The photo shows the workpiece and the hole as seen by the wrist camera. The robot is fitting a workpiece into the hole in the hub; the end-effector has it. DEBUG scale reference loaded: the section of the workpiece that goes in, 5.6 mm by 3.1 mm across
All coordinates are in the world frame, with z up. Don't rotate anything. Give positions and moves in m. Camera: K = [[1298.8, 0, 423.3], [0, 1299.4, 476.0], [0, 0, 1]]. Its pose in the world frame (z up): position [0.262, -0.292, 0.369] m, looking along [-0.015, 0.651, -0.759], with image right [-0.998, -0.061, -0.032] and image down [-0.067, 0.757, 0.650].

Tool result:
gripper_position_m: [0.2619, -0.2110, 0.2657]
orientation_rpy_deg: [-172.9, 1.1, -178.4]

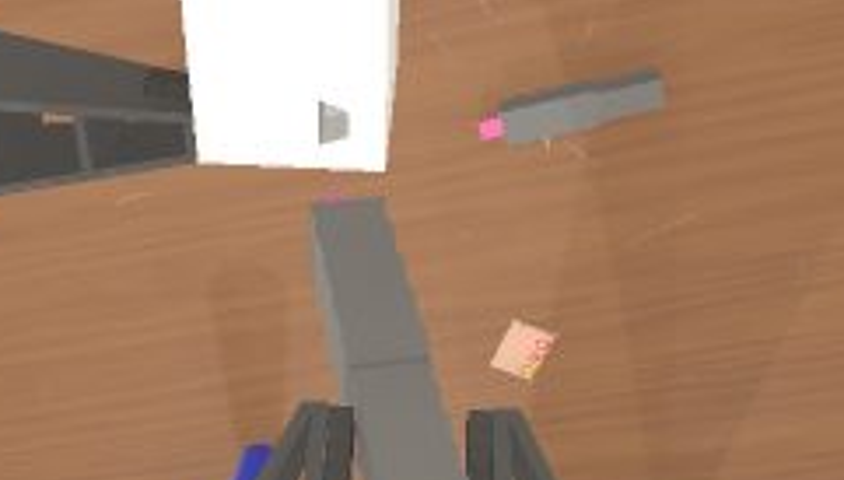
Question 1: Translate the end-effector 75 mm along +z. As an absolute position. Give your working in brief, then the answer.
Now at [0.2619, -0.2110, 0.2657]
Move by [0.0000, 0.0000, 0.0750]
x: 0.2619 + 0.0000 = 0.2619
y: -0.2110 + 0.0000 = -0.2110
z: 0.2657 + 0.0750 = 0.3407
Answer: [0.2619, -0.2110, 0.3407]

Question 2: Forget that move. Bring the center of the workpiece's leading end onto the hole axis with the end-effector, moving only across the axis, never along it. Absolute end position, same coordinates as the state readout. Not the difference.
[0.2637, -0.2148, 0.2660]
